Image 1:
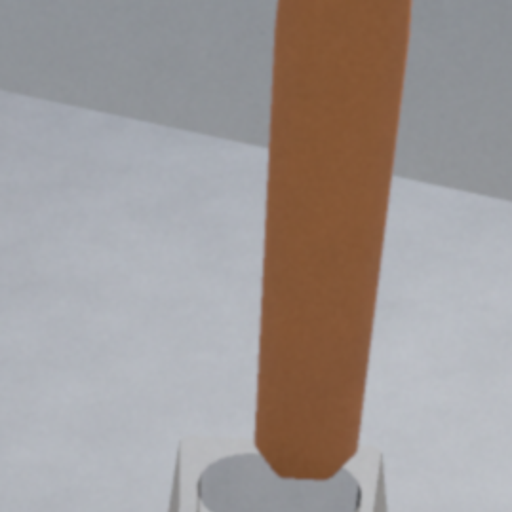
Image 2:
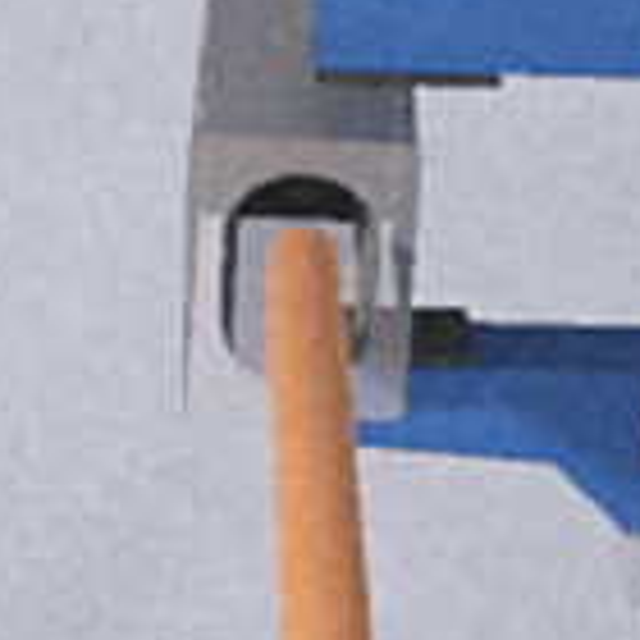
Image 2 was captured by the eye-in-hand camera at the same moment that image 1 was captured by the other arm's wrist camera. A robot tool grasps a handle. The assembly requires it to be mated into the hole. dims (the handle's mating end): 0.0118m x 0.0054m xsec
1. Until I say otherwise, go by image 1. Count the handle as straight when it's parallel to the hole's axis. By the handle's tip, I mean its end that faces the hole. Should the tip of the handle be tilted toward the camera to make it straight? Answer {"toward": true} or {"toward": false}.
{"toward": true}
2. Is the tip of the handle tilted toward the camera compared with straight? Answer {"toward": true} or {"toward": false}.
{"toward": false}
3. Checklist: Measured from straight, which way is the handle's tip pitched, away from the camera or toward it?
The tip is pitched 2° away from the camera.
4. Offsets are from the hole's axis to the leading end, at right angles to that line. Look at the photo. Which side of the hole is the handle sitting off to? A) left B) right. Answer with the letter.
B
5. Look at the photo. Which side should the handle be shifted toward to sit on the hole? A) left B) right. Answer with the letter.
A
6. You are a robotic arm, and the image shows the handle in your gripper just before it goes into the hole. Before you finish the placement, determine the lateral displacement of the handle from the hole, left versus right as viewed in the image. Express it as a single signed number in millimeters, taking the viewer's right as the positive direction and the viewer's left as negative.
+3 mm
